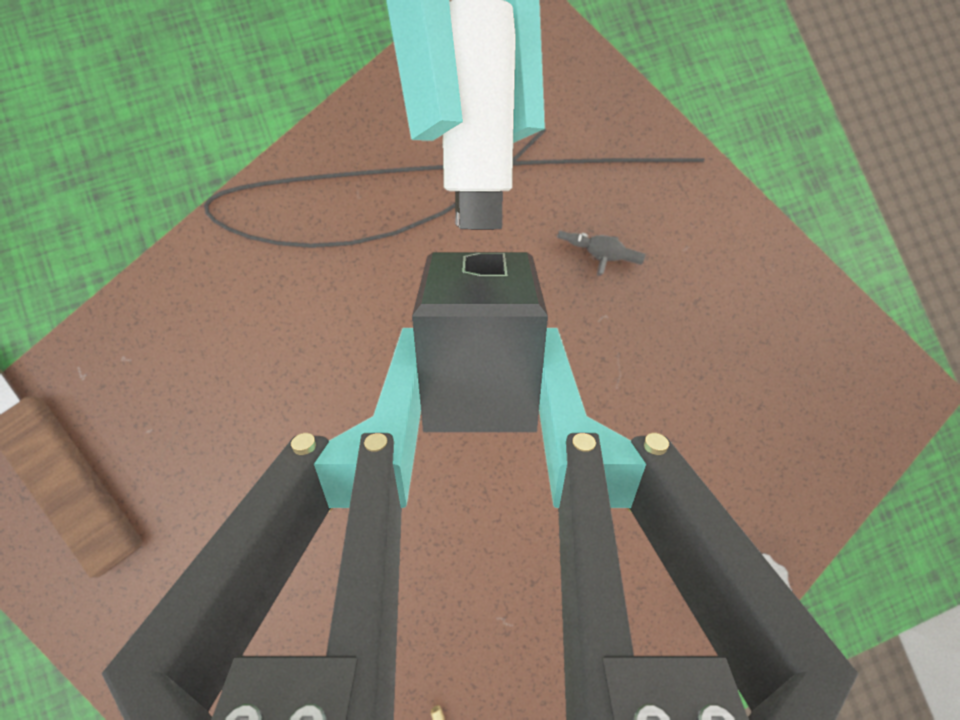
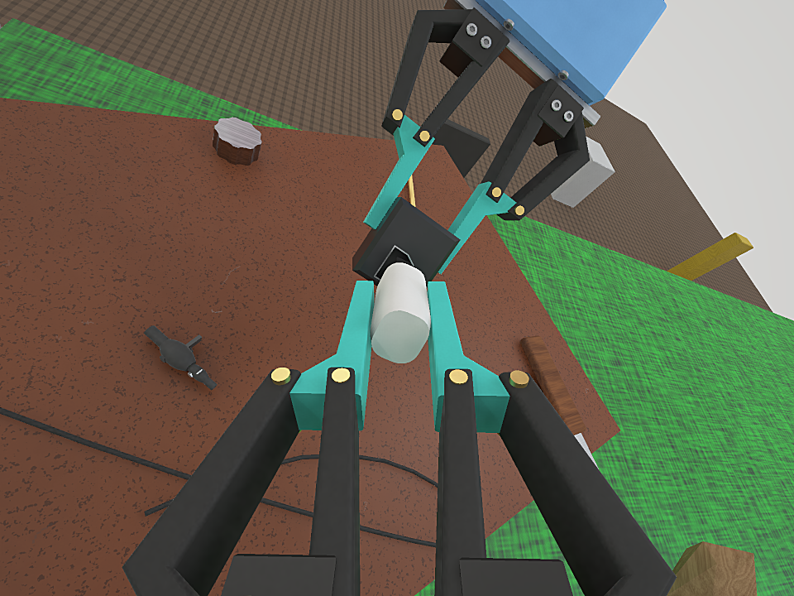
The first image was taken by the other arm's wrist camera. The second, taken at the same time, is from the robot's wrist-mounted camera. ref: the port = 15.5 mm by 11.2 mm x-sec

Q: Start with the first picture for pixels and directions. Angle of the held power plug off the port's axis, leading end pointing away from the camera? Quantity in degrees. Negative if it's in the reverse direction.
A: -13

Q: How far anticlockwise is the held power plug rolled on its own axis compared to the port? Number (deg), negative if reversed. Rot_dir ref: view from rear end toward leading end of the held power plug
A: 9

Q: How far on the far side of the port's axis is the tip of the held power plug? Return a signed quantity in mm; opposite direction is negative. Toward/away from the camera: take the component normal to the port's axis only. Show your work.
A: Leading end at (477, 227), port at (484, 263)
Gap along the axis ≈ 10.3 mm
Pushed straight in, it lands at (477, 262)
Its miss has a component of 1.5 px further from the camera
Scale that way ≈ 1.36 px/mm
Offset = 1.5 / 1.36 = 1.1 mm
Answer: 1.1
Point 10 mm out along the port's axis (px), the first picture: (484, 229)
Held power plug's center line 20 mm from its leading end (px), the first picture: (477, 147)
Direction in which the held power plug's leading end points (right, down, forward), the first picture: [0.00, 0.93, 0.37]
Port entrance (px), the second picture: (395, 268)
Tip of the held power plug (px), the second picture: (400, 277)
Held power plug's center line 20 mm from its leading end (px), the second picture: (400, 297)
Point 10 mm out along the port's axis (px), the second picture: (398, 272)
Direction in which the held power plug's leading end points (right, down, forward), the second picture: [0.01, -0.42, 0.91]
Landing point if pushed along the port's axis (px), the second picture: (397, 272)

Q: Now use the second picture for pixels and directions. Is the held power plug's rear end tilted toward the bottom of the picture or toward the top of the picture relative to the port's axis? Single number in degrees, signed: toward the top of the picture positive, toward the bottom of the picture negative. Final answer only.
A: -11

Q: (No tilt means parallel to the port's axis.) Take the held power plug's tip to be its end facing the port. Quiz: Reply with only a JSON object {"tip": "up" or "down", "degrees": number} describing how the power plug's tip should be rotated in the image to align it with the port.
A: {"tip": "down", "degrees": 11}
